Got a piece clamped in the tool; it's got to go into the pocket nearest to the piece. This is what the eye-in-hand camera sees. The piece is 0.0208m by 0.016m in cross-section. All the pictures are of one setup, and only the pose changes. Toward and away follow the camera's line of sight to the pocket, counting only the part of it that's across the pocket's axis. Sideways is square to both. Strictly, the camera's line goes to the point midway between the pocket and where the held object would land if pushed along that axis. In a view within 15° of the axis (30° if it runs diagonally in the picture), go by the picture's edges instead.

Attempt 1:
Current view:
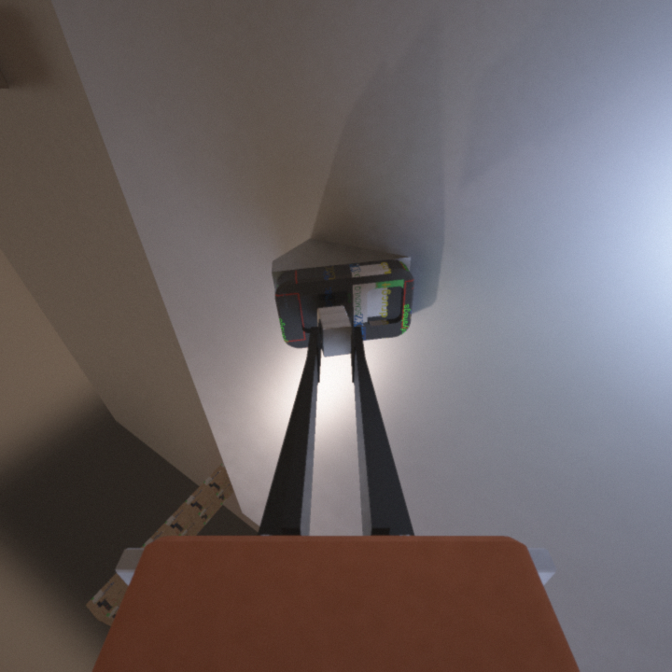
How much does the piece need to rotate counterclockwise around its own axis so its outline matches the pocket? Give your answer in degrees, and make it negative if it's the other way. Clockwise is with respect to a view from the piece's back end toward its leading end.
3.7
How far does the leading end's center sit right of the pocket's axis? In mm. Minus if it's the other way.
6.7
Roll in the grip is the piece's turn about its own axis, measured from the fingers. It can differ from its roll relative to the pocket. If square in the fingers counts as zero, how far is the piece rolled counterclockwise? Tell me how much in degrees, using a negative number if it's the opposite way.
-0.3
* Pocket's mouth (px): [318, 314]

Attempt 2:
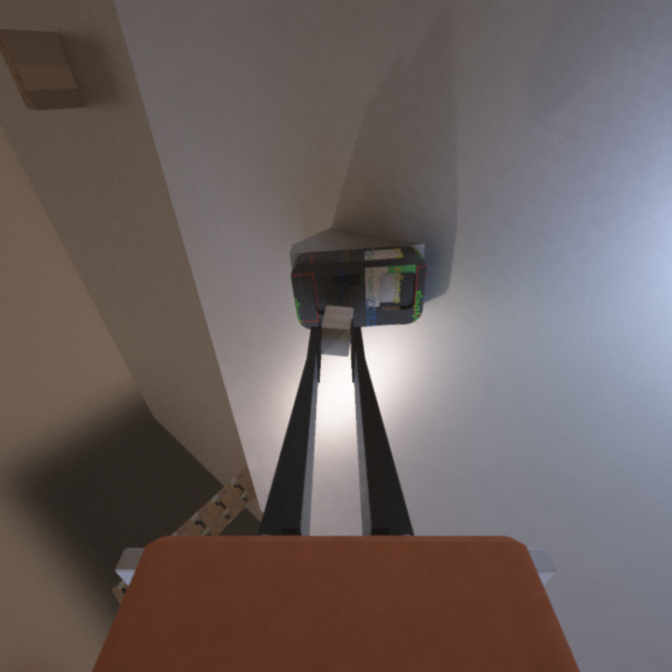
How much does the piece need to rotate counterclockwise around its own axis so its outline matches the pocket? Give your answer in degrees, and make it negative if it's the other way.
6.2
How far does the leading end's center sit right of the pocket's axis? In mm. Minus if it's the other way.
4.7
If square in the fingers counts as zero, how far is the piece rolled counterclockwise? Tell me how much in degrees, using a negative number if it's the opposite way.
-1.7
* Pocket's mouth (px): [331, 295]

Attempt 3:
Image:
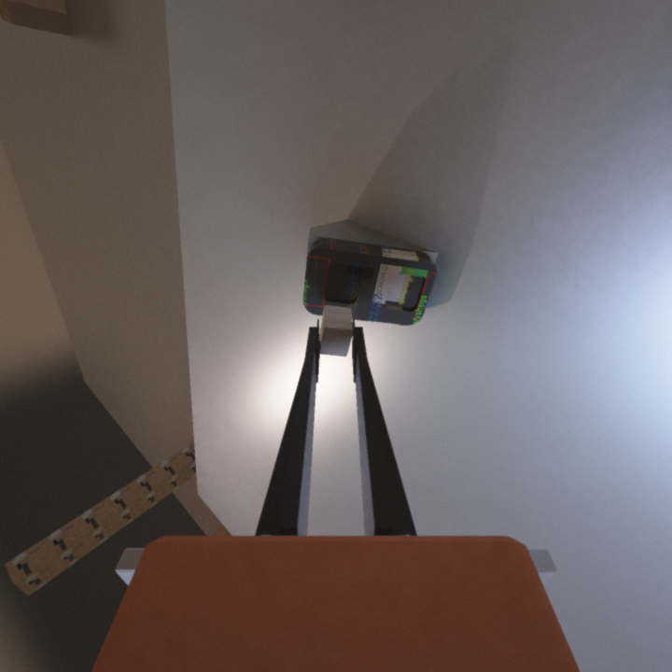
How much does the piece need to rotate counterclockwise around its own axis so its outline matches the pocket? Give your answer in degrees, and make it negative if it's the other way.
1.3
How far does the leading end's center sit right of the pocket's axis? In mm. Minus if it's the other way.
-4.8
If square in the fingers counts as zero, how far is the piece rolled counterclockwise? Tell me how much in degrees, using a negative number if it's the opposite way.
-9.4
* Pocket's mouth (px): [342, 284]

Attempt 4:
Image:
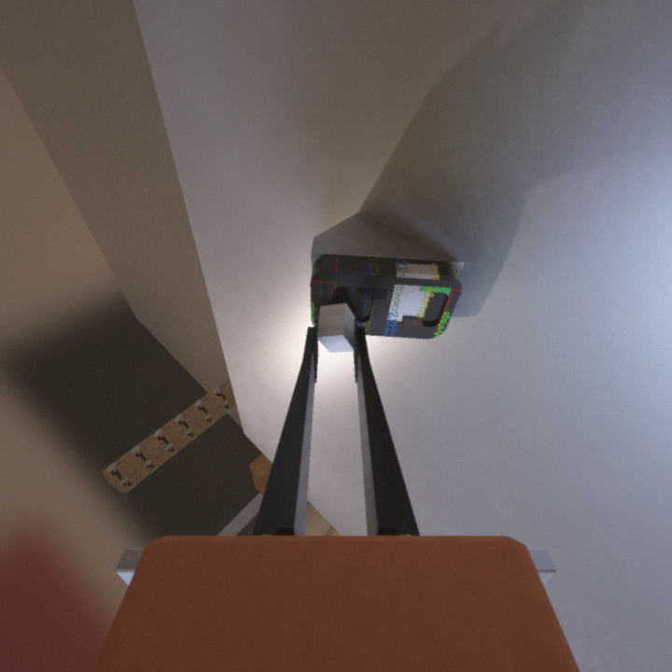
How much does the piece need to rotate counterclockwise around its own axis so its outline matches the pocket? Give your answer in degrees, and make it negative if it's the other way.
-21.4
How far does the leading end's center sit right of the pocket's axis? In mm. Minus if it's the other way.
-7.5
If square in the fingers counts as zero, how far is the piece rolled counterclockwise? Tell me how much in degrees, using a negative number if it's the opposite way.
20.3
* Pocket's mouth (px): [352, 305]

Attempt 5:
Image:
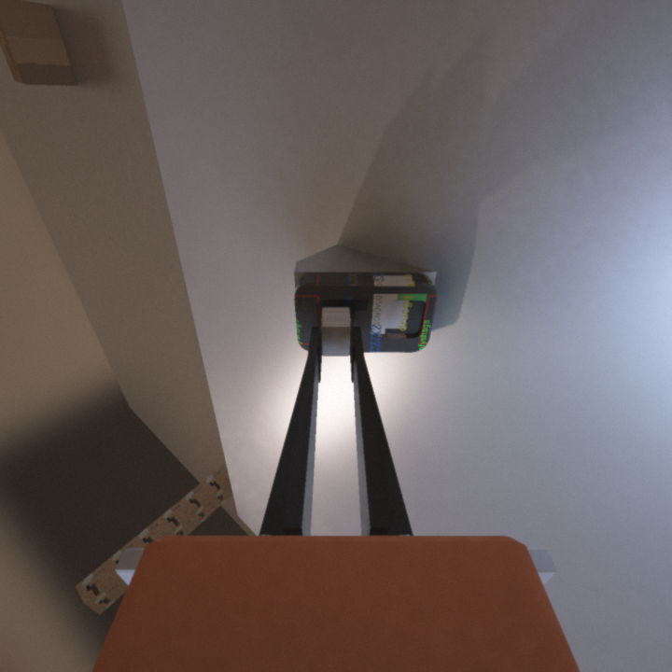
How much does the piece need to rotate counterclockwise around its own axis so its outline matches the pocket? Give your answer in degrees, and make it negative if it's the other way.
0.0
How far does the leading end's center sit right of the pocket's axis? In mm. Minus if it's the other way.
0.0
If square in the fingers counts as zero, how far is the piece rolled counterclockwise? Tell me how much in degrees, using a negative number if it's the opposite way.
0.0
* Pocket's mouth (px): [336, 319]

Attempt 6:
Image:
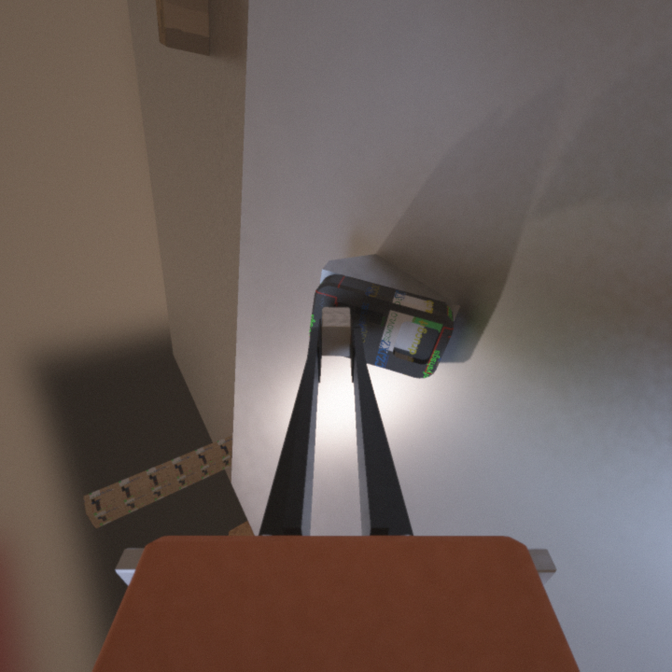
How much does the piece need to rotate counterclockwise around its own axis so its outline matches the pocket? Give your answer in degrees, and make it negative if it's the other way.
-7.9
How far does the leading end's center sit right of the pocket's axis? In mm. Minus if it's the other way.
-7.6
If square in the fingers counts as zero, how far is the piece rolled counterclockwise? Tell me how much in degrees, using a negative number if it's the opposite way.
-1.2
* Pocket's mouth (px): [348, 324]

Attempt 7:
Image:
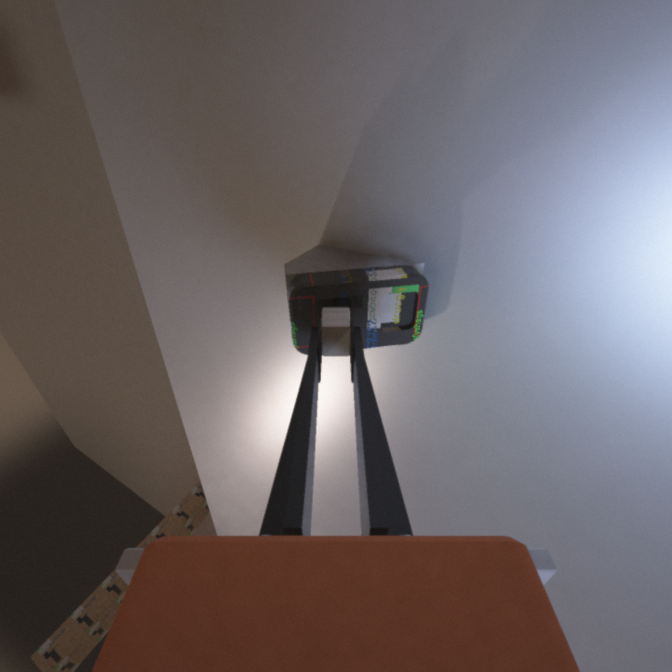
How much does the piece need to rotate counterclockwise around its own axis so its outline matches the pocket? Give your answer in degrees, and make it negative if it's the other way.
0.8
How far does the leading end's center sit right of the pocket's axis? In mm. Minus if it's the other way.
1.5
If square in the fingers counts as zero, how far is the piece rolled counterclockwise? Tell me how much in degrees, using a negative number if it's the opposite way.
0.0
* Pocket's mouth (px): [332, 318]

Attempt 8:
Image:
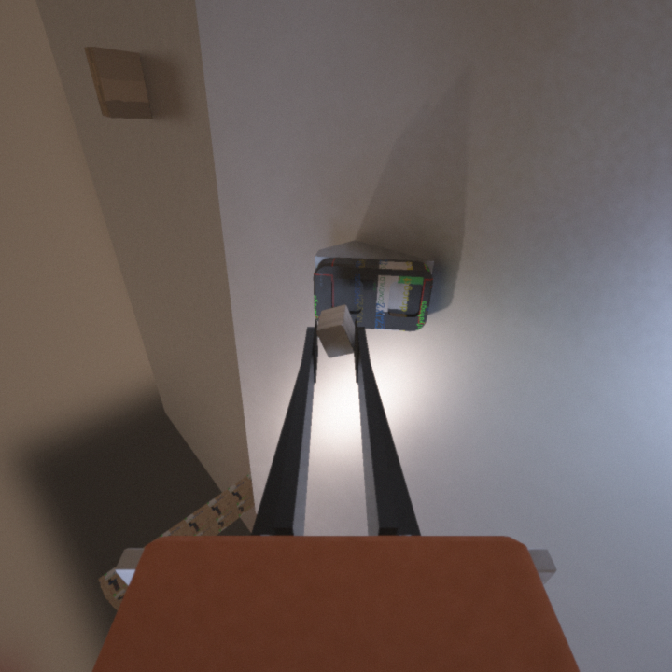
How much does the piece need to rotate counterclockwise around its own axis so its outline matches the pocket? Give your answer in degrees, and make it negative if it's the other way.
-20.1
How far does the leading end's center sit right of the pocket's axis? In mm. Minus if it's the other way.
-1.2
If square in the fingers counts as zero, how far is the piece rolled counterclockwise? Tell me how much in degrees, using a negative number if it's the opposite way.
20.6
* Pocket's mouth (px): [346, 296]
